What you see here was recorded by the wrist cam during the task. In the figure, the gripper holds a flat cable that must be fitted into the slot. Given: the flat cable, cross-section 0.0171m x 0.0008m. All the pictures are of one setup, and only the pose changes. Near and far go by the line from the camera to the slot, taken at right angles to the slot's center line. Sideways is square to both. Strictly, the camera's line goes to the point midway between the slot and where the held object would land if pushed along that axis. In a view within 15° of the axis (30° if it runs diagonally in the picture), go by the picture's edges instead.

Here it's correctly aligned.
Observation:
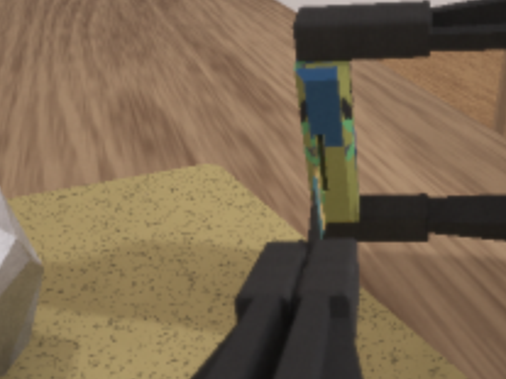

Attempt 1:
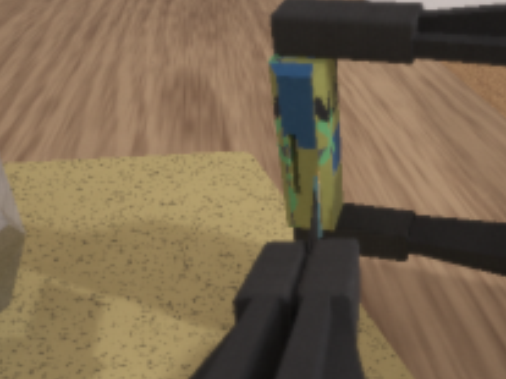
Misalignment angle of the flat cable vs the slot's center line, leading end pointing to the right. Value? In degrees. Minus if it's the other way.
-9

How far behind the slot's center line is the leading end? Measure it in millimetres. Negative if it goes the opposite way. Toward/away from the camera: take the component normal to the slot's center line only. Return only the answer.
2.3

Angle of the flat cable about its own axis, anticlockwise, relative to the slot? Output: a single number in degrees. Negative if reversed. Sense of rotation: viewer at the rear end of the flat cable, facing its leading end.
-1

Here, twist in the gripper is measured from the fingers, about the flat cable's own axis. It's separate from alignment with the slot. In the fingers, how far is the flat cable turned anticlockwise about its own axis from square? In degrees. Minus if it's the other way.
-3

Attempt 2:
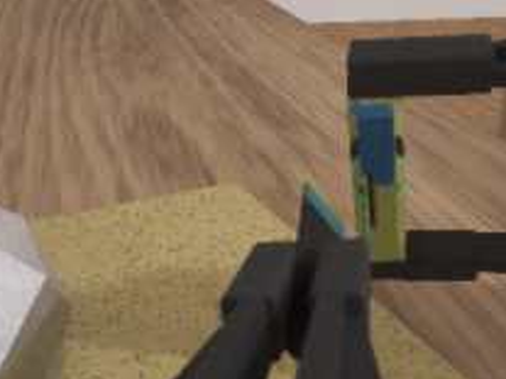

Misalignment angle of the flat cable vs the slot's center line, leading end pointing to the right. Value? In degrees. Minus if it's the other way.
0

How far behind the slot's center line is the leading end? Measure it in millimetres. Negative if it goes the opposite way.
-2.2

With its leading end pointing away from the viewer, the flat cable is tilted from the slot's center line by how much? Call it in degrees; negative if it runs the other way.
1

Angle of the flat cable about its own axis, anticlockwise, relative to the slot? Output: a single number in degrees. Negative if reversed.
30

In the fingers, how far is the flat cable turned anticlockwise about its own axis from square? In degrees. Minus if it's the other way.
30

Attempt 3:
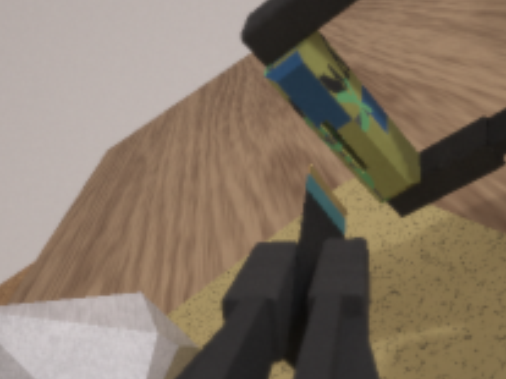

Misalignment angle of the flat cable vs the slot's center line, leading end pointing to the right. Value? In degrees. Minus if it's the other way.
1

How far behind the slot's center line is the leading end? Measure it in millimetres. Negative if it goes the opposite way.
6.7

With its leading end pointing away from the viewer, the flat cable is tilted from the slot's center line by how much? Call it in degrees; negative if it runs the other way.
-2

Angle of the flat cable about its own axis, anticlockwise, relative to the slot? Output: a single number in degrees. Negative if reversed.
-7

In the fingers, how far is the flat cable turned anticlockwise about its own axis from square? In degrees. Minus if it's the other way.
27

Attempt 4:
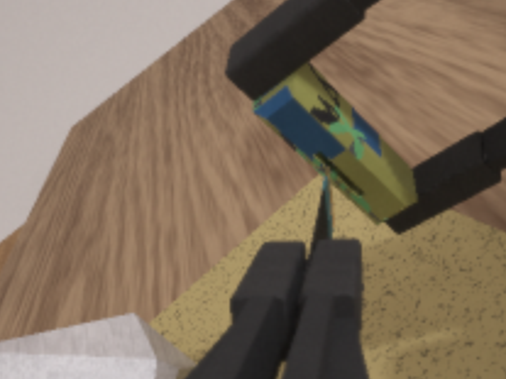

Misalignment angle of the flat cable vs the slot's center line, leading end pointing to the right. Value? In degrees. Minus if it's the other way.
7

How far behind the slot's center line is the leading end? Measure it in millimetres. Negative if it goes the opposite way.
5.3

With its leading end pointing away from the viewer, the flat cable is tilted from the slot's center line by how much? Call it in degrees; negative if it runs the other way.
6

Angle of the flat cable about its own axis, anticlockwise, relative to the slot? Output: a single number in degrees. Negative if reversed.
-35

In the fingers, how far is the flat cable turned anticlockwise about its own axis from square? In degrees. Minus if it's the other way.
0
